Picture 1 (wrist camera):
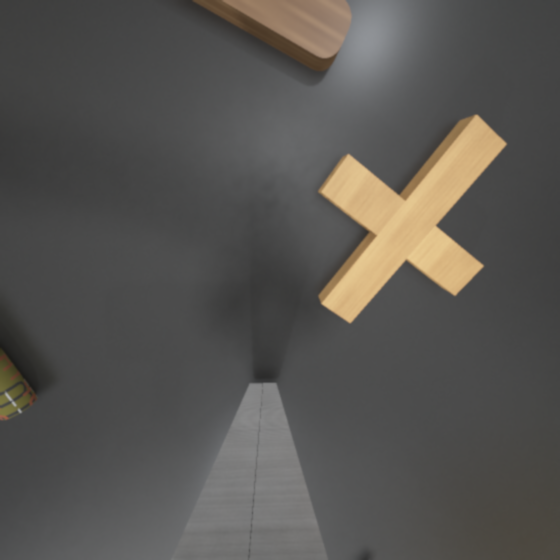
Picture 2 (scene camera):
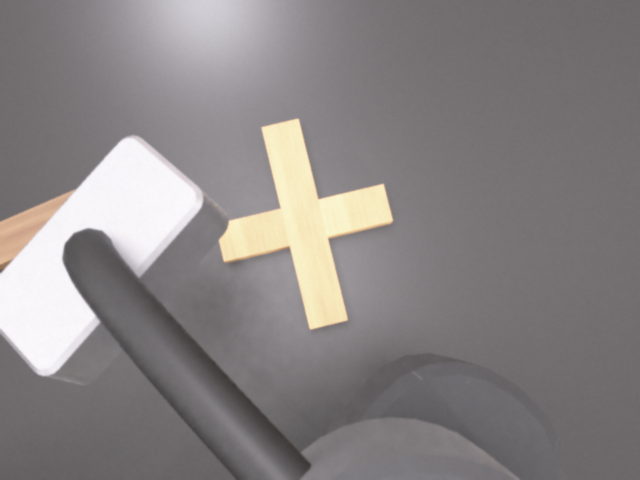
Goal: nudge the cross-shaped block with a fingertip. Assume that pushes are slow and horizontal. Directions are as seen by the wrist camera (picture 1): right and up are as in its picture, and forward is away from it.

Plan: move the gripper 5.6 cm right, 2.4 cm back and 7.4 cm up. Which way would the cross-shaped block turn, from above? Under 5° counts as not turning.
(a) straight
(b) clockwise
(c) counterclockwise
a

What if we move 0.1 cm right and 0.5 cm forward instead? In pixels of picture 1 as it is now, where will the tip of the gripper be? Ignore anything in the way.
(266, 387)
